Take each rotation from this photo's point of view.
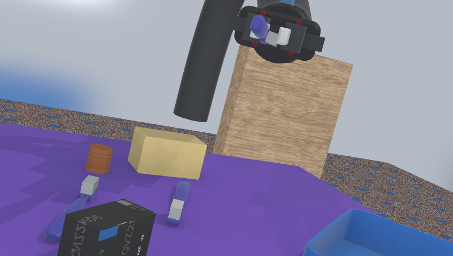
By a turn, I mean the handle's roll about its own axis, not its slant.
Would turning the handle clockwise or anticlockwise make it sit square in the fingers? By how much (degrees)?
Anticlockwise, 7°
